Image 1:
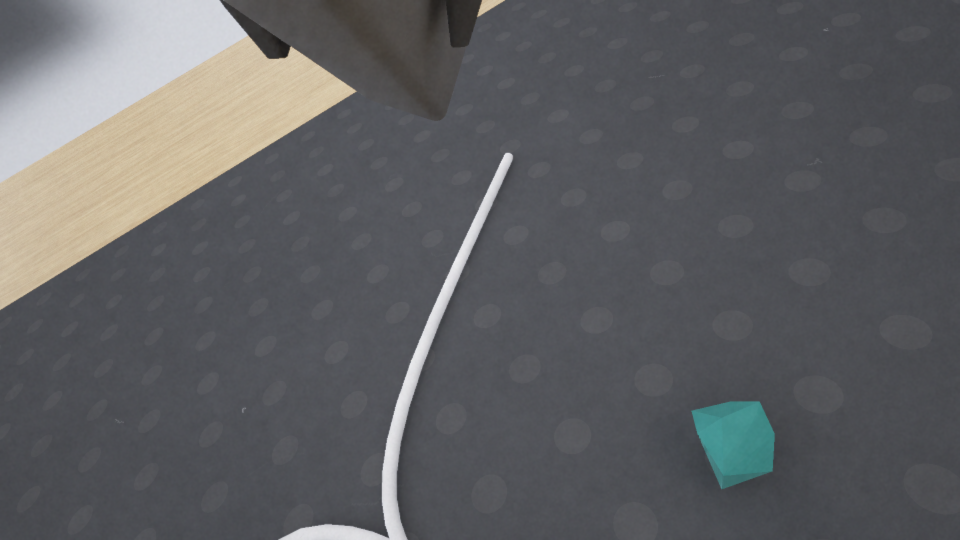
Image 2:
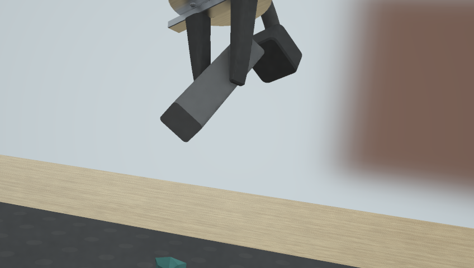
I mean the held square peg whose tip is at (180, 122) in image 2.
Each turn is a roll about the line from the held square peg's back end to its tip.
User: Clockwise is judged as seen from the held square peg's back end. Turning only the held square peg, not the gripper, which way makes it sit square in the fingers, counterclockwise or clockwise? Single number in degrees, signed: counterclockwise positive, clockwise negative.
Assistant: 21

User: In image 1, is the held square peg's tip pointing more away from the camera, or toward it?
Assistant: Away
